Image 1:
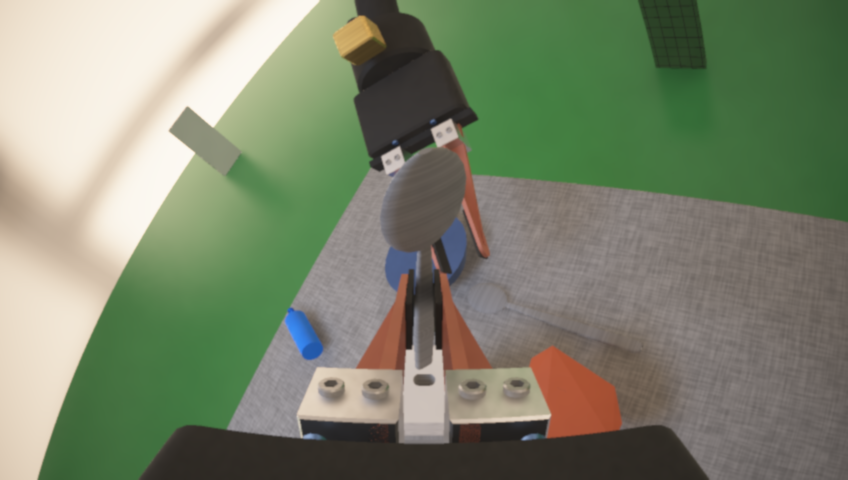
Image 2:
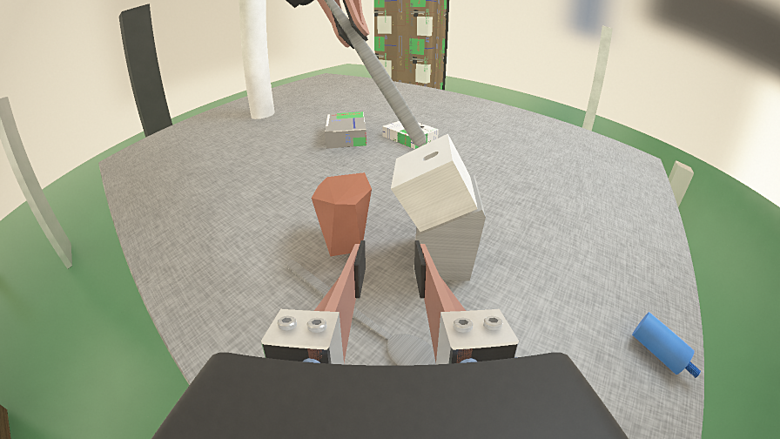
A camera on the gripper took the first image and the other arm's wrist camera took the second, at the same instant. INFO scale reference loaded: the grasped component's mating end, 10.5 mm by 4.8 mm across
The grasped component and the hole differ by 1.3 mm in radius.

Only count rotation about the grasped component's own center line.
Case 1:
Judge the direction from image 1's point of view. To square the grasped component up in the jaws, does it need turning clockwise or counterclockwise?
Clockwise
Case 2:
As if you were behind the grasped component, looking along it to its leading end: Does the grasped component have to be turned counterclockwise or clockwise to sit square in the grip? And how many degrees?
Clockwise, 31°
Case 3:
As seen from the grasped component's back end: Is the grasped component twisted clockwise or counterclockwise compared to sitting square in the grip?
Counterclockwise
